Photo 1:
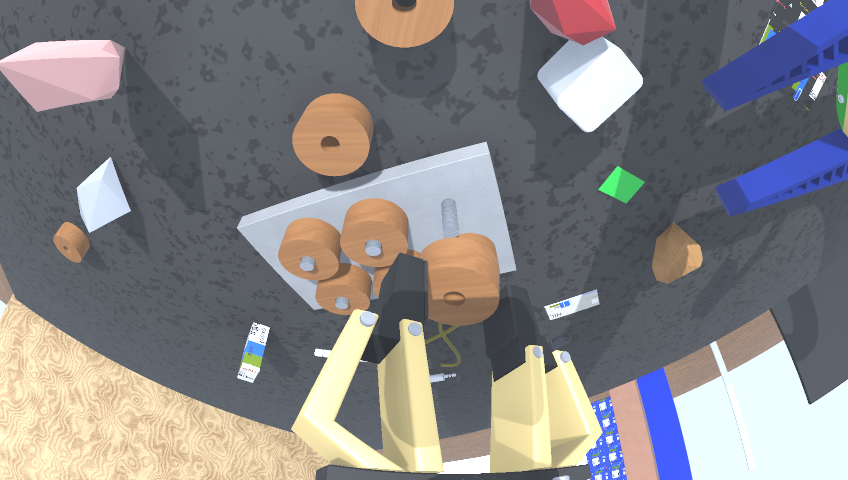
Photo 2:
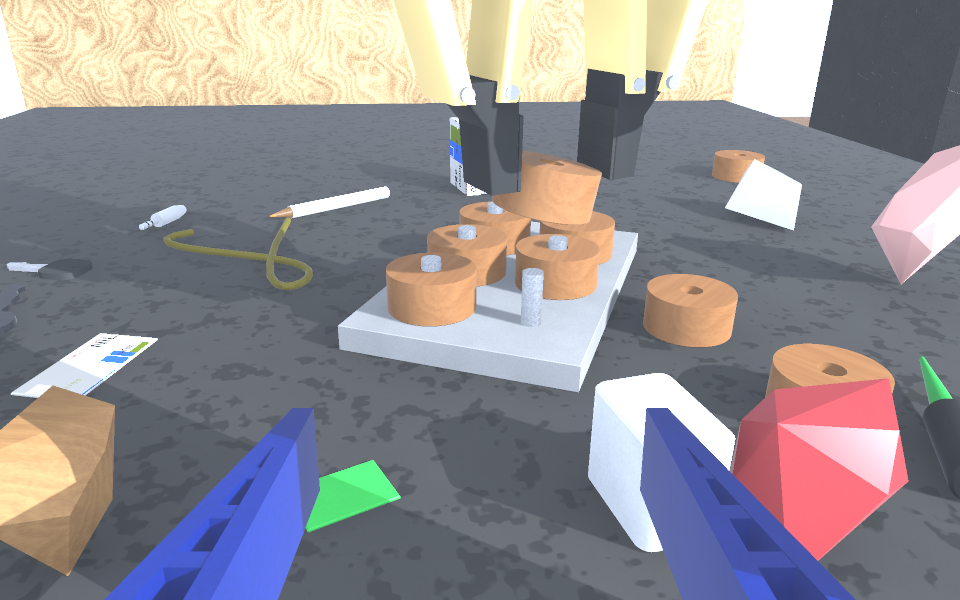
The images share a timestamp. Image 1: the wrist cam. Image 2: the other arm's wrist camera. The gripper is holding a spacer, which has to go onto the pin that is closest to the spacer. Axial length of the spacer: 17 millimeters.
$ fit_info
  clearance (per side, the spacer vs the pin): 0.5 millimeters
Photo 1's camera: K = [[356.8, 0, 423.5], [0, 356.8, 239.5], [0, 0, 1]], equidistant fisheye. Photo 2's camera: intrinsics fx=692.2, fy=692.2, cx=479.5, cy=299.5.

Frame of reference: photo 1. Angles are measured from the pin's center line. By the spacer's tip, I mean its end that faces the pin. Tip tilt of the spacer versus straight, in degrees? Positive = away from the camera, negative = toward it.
+8°
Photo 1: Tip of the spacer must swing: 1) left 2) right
1
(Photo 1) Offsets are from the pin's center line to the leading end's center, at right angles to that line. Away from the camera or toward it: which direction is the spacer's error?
Toward the camera.
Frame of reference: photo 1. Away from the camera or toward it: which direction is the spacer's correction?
Away from the camera.
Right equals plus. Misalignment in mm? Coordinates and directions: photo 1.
1.8 mm
